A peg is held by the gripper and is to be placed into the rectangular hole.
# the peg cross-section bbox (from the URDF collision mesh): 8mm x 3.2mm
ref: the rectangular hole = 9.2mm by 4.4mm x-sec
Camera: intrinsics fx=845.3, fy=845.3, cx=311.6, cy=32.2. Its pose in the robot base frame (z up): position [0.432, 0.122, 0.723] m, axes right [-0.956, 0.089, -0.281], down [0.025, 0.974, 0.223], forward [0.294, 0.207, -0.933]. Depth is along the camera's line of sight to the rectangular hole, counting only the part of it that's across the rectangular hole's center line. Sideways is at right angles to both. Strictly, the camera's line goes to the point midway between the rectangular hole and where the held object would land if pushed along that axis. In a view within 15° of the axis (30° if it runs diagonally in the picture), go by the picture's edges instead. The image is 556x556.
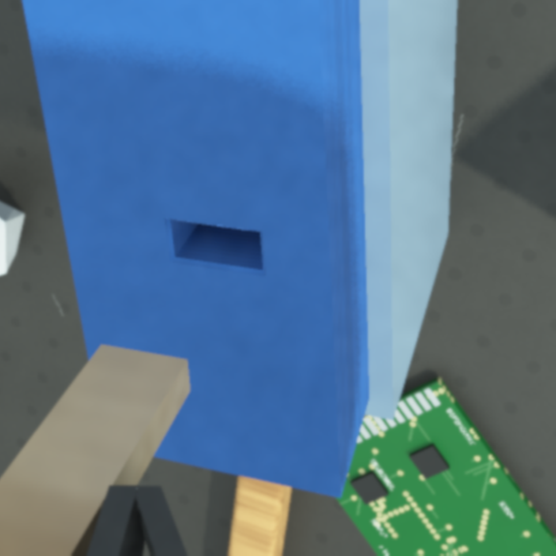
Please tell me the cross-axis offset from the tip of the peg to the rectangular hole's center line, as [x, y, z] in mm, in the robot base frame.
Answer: [-2.5, -4.2, 0.7]

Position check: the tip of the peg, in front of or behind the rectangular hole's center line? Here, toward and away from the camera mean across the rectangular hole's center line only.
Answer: Behind

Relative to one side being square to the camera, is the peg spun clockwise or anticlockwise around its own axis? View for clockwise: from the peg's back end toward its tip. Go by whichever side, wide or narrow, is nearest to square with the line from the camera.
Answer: Anticlockwise

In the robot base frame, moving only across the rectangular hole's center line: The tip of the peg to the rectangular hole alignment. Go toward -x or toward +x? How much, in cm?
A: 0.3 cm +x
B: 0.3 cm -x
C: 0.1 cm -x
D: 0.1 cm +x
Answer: B

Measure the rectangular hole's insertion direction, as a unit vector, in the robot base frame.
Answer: [-0.01, -0.15, -0.99]

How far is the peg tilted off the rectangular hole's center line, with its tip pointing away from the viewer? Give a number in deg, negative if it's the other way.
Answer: +2.9

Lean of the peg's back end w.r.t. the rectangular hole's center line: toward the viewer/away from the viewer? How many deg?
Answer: Toward, 2.9°

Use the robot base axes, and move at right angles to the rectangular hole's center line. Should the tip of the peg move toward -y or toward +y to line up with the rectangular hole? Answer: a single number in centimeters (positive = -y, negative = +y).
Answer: +0.4
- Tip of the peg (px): (145, 367)
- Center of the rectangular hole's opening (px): (214, 247)
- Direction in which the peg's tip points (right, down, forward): [0.27, -0.32, 0.91]
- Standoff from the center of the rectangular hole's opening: 1.2 cm
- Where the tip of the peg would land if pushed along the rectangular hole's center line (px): (198, 282)
